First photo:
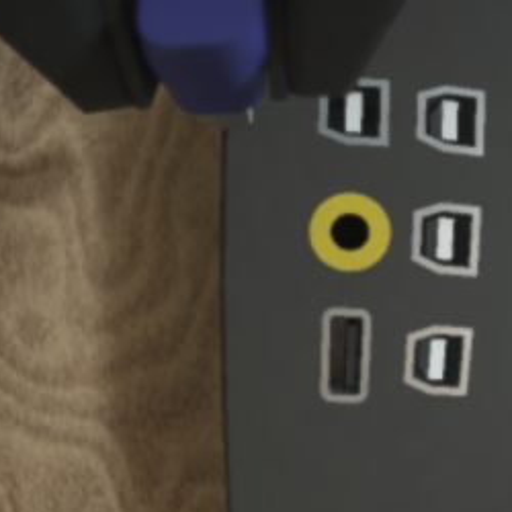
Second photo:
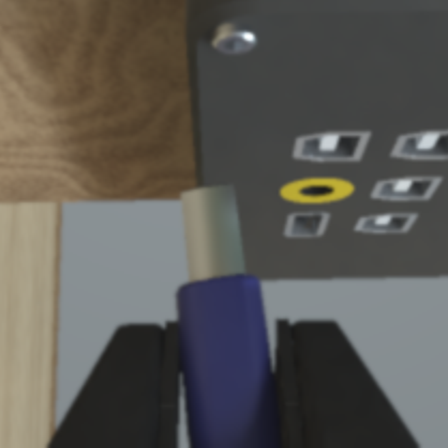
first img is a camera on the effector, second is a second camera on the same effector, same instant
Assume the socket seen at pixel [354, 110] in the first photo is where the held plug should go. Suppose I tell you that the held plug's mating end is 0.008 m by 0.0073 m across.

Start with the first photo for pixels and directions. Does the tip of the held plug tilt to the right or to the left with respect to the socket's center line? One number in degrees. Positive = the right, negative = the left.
-6.0
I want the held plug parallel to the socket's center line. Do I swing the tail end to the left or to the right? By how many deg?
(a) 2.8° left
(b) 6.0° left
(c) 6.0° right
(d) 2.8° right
b
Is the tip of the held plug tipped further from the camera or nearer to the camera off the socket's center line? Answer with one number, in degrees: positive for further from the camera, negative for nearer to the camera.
1.5
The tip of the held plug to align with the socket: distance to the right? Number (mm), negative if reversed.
18
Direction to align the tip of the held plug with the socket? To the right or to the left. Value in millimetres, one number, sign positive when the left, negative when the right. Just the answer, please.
-18
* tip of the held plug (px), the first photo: [225, 104]
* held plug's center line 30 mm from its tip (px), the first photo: [203, 19]
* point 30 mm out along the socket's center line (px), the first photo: [367, 36]
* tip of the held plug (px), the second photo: [207, 194]
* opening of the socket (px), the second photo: [329, 147]
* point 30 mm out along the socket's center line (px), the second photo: [354, 384]
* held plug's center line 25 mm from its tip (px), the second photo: [230, 399]
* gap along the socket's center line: 6 mm
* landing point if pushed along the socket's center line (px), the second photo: [206, 150]
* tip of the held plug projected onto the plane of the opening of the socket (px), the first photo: [233, 114]
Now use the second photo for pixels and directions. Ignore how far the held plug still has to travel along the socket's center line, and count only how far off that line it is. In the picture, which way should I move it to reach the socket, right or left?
right
